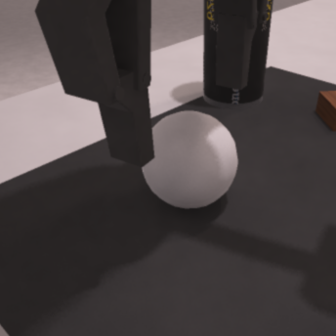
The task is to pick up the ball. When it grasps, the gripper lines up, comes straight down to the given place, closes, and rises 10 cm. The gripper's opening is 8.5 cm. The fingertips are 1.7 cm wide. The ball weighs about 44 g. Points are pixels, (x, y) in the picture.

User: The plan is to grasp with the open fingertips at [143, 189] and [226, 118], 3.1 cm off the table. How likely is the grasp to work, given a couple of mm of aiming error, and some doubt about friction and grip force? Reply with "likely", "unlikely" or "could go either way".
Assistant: likely
